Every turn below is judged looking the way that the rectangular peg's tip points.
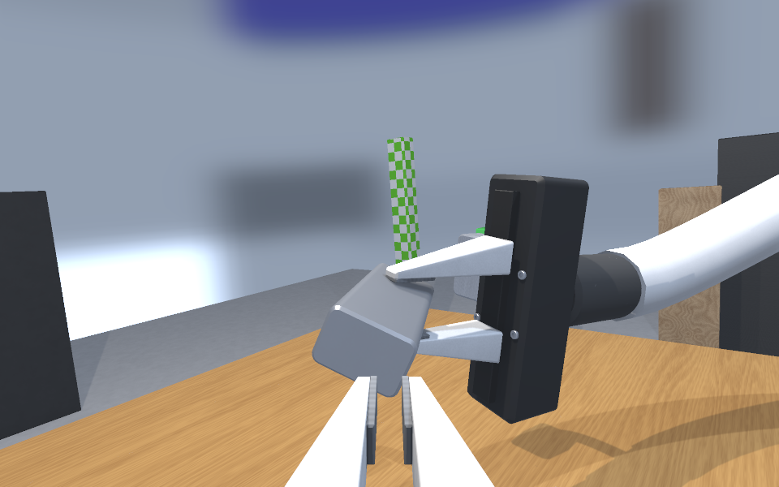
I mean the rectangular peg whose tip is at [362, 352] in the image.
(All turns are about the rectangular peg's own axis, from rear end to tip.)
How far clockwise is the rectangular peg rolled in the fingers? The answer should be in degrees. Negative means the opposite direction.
-19
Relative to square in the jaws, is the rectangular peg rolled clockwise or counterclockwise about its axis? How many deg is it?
Counterclockwise, 19 degrees
